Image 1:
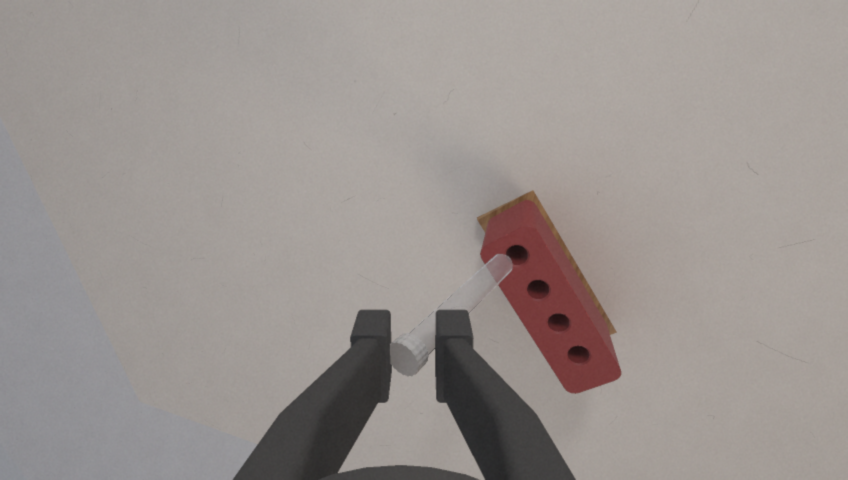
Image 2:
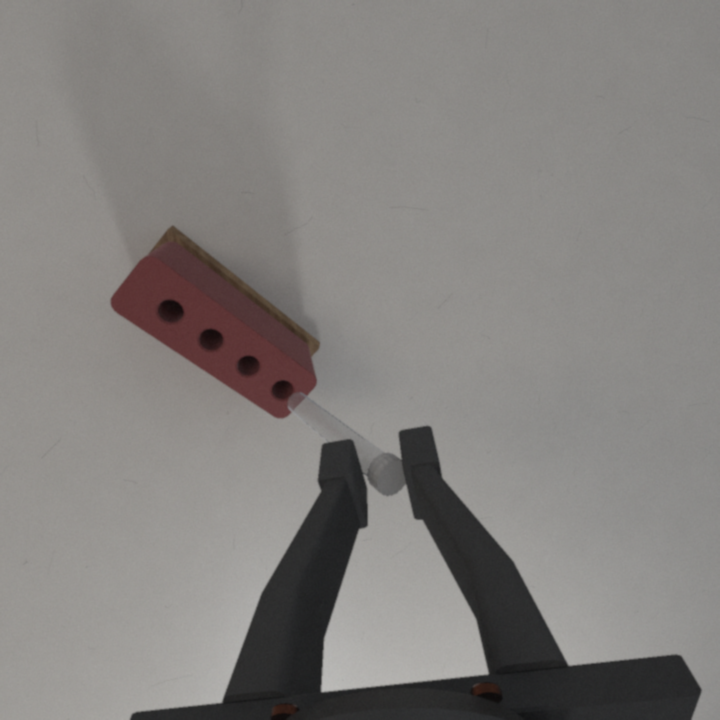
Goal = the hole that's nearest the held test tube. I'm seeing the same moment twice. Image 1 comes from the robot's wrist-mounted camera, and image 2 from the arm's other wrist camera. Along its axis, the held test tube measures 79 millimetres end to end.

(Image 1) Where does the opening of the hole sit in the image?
[516, 255]
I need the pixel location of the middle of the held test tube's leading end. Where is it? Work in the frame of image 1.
[503, 263]
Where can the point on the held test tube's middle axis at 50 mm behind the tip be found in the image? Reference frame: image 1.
[448, 315]
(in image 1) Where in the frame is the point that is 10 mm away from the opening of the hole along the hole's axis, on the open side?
[516, 264]
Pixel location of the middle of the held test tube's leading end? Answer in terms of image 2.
[296, 401]
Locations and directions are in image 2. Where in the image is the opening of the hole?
[282, 390]
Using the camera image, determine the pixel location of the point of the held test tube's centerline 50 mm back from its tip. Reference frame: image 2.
[348, 442]
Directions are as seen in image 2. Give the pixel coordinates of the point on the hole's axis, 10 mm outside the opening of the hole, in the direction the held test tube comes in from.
[283, 399]
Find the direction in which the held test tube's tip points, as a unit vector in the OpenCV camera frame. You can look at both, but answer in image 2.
[-0.51, -0.23, 0.83]
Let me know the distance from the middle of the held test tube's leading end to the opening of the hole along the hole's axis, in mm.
13.2 mm
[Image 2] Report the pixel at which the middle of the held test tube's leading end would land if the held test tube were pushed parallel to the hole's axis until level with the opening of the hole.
[295, 389]
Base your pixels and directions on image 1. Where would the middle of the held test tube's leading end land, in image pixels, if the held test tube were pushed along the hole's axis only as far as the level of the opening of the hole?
[504, 252]
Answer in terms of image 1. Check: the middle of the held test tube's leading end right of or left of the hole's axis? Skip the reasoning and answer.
left
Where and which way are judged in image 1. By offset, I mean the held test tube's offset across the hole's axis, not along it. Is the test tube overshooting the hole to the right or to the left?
left
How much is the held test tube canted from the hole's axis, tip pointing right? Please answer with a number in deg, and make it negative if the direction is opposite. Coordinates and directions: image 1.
21
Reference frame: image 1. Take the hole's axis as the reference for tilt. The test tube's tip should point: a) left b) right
a
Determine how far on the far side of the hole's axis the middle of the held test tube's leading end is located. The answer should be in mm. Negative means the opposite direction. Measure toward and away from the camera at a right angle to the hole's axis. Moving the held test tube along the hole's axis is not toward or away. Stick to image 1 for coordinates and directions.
-1.3
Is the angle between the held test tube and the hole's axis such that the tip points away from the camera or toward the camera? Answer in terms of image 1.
toward
